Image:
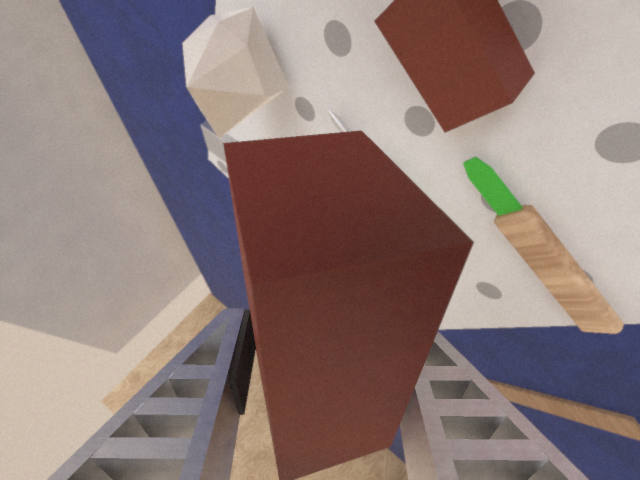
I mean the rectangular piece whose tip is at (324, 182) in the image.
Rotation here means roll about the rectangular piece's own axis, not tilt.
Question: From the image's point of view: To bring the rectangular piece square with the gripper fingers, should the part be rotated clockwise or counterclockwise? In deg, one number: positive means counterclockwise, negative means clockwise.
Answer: -17
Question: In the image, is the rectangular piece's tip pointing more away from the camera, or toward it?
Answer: toward
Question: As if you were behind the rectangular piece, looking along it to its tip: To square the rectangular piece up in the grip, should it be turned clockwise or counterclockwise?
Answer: counterclockwise
